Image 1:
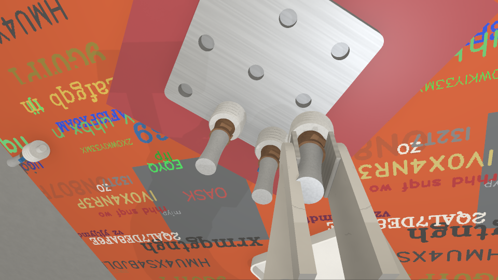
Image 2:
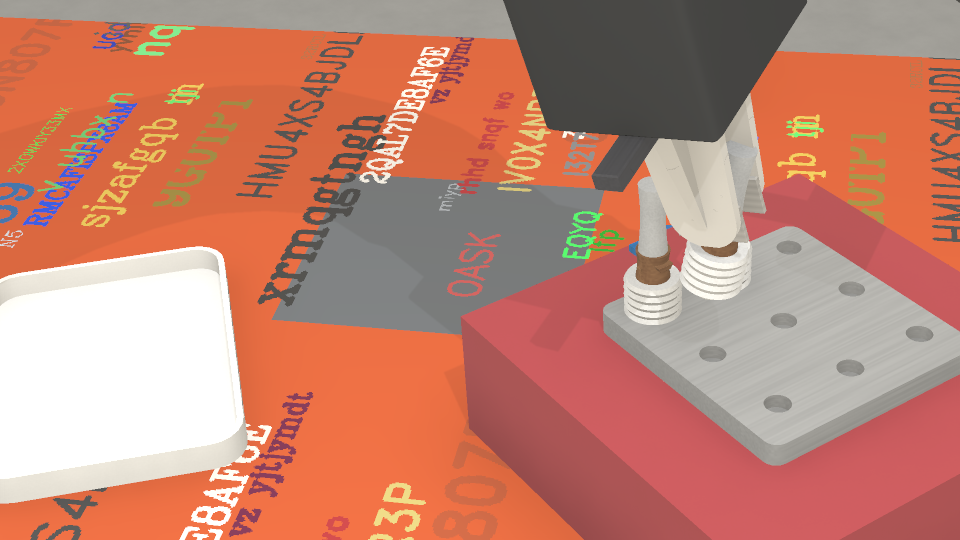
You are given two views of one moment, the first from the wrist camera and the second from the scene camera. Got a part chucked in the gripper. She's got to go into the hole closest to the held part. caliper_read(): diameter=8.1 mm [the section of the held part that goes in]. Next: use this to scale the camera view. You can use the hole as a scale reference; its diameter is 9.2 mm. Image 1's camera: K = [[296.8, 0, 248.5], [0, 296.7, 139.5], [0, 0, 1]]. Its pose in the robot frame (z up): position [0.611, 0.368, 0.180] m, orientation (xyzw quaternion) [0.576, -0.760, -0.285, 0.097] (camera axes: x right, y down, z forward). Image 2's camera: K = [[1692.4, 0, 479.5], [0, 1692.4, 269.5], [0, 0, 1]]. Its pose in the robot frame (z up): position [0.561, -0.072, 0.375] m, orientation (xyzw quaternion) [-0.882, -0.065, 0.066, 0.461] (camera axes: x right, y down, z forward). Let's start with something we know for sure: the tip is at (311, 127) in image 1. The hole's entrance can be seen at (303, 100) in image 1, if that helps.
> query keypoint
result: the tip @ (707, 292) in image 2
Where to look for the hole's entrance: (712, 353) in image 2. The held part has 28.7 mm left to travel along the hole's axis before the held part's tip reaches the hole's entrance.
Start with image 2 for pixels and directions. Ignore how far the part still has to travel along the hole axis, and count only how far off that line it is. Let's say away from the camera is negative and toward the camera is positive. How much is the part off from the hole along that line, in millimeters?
+4.5 mm
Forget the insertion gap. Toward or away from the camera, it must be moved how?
Away from the camera
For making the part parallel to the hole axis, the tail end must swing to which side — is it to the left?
yes
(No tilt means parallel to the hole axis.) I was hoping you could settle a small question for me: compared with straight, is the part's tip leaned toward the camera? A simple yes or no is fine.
No
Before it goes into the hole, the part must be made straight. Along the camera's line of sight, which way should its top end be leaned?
Away from the camera
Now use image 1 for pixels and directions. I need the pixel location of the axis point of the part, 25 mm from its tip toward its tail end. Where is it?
(310, 148)
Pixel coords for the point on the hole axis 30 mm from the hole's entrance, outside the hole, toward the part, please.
(301, 127)
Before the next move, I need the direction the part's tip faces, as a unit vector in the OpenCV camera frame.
[0.21, -0.40, 0.89]
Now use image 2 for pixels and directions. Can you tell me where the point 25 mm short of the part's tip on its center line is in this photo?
(722, 231)
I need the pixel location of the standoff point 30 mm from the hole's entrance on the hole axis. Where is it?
(714, 281)
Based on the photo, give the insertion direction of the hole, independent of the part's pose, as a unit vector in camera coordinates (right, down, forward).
[0.06, 0.82, 0.57]
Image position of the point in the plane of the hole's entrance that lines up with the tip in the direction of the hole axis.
(706, 361)
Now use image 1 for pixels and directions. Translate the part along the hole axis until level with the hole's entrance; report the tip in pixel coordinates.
(312, 101)
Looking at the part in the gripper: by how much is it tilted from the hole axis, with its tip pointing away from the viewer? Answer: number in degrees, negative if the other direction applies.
9
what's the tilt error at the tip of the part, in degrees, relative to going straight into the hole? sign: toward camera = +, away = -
-9°
